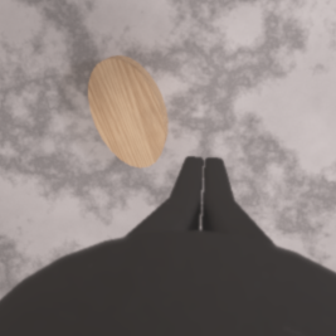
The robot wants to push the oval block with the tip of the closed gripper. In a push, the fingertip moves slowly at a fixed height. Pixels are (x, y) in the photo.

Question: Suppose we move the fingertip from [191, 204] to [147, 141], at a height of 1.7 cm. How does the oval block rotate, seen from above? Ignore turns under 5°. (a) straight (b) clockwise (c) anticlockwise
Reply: a
